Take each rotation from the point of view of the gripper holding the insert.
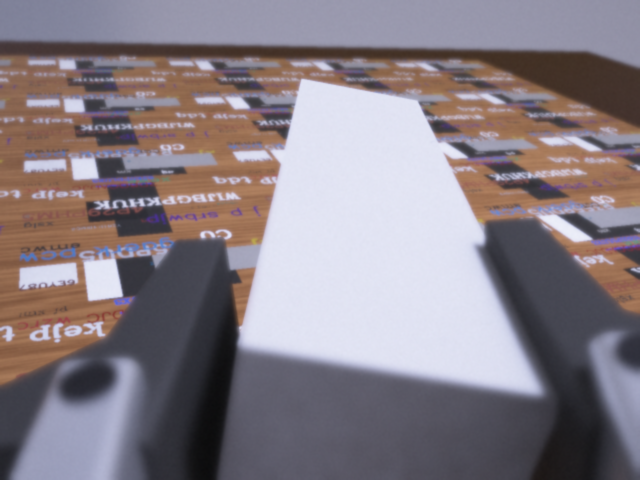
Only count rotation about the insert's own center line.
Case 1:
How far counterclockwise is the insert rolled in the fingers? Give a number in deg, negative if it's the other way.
-15
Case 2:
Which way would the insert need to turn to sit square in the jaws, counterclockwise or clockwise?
counterclockwise
